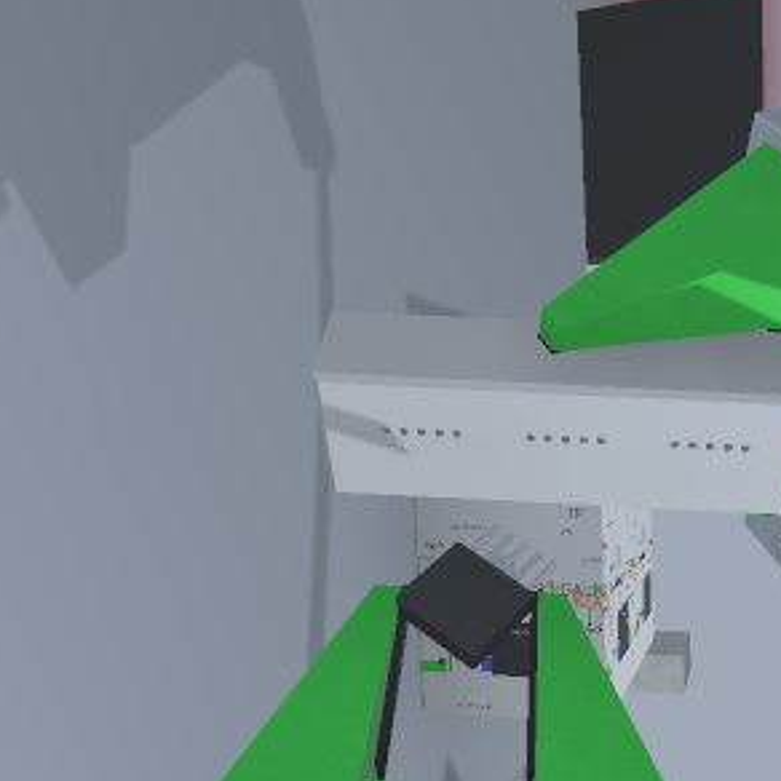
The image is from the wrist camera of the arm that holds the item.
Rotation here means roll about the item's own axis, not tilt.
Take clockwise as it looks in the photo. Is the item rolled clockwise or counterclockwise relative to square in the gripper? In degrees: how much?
6° clockwise
